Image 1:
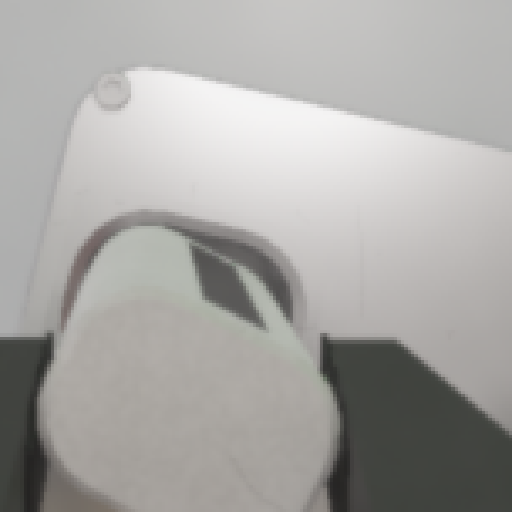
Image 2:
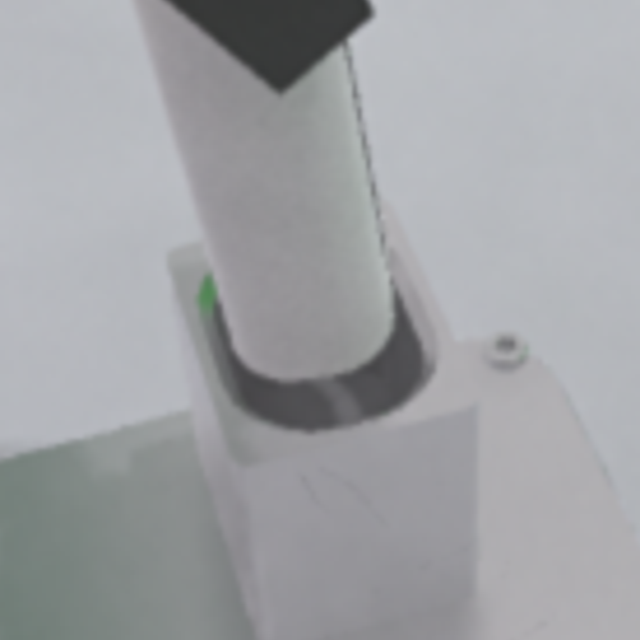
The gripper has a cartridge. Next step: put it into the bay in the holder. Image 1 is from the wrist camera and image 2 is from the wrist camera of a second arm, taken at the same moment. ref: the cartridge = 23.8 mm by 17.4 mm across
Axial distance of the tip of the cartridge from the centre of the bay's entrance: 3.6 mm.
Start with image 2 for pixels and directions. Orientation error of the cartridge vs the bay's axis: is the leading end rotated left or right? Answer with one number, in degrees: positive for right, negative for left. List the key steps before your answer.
Leading end at [311, 294]
30 mm back along its center line: [264, 96]
If it were straight, that would be at [292, 80]
The difference has a component of 29.3 px left
At about 10.33 px/mm, that's 29.3 / 10.33 = 2.8 mm
Its back end leans asin(2.8 / 30) = 5° that way, so its leading end points right
Answer: 5
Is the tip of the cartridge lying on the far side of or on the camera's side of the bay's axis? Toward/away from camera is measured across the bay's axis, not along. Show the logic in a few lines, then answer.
Leading end at [311, 294], bay at [316, 323]
Gap along the axis ≈ 3.6 mm
Pushed straight in, it lands at [313, 316]
Its miss has a component of 6.5 px away from the camera
Scale that way ≈ 6.71 px/mm
Offset = 6.5 / 6.71 = 1.0 mm
Answer: far side
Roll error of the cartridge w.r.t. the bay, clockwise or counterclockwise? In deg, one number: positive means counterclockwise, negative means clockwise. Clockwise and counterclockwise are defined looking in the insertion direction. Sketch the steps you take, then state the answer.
Across its leading end, its midline runs from [240, 303] to [383, 285]
Matched to the bay, that would run from [242, 317] to [380, 271]
So it's rolled about 14° clockwise
Answer: -14
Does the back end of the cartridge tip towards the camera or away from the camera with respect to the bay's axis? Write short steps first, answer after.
Leading end at [311, 294]
30 mm back along its center line: [264, 96]
If it were straight, that would be at [292, 80]
The difference has a component of 12.1 px towards the camera
At about 6.68 px/mm, that's 12.1 / 6.68 = 1.8 mm
Its back end leans asin(1.8 / 30) = 3° that way, so its leading end points away from the camera
Answer: towards
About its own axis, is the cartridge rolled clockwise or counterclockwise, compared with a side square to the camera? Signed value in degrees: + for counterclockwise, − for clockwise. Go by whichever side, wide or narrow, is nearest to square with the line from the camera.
-8
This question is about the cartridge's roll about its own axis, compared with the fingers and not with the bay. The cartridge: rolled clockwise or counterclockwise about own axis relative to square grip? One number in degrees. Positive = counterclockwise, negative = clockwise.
-27
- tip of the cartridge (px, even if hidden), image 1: [176, 312]
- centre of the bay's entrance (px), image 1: [183, 314]
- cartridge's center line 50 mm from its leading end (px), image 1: [185, 386]
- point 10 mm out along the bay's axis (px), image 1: [184, 316]
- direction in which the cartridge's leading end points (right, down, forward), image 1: [-0.06, 0.09, 0.99]
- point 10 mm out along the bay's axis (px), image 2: [310, 258]
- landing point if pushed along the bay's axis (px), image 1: [176, 312]
